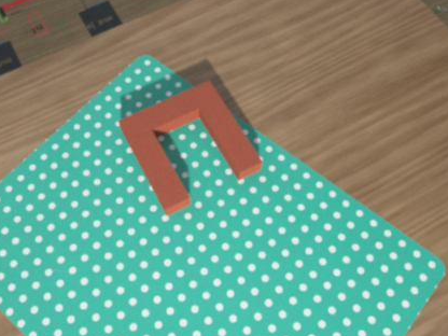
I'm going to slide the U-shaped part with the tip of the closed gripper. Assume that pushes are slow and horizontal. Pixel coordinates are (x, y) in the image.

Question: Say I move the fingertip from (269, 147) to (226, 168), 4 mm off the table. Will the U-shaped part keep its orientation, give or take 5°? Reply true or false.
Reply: false
